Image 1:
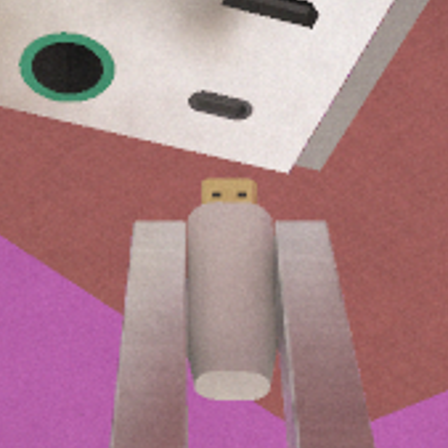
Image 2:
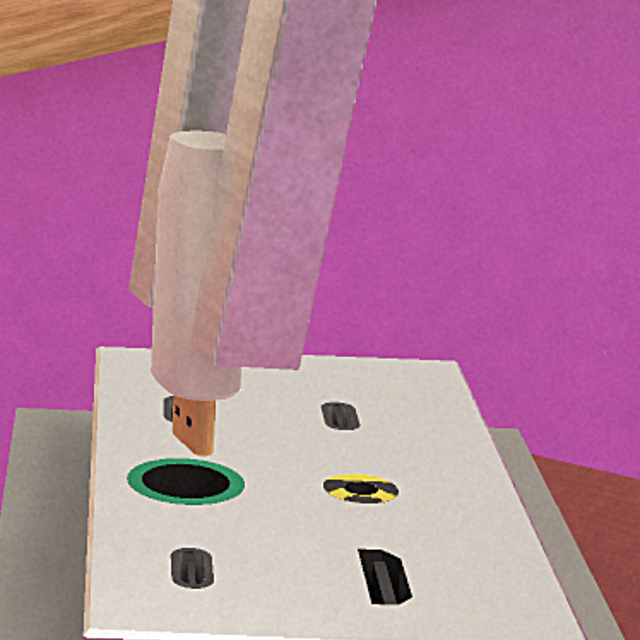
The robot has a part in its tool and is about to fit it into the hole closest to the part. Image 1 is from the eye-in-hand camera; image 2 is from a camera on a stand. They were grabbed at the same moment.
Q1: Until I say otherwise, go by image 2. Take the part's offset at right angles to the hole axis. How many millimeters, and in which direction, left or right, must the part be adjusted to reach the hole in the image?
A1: 0.6 mm, right
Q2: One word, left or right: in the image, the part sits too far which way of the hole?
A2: left
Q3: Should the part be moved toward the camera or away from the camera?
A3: away from the camera
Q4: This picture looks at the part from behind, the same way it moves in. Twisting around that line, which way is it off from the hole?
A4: Counterclockwise.
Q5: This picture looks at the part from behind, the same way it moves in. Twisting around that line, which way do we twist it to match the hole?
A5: Clockwise.
